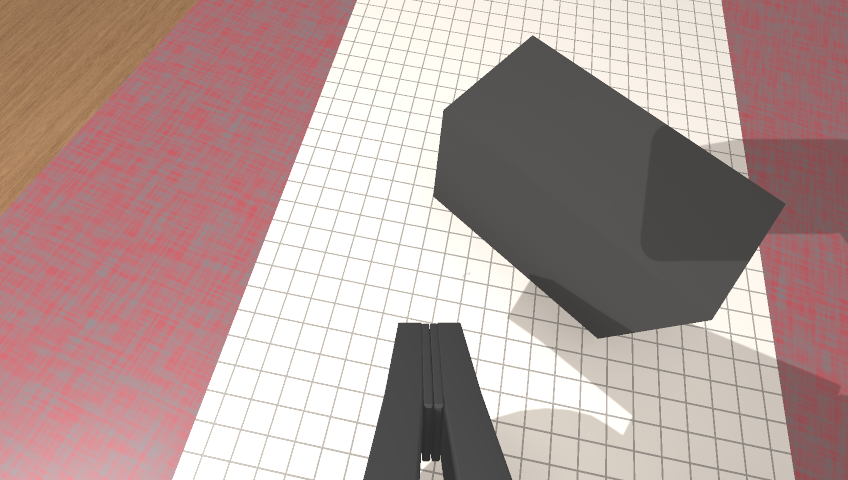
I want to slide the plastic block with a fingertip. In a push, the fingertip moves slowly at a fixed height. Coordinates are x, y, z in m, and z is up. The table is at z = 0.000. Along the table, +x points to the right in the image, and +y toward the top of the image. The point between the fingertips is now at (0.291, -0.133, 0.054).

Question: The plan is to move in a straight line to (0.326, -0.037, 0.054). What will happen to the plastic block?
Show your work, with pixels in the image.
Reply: The push goes from (428, 349) to (517, 88).
In the image, it goes mostly up.
The center of mass is at (567, 199). Projected to the push's height, it's at (594, 169).
The push's line passes left of the center of mass.
Pushing up, left of the center of mass, turns it clockwise.
Answer: It slides, and turns clockwise by about 35° (seen from above).
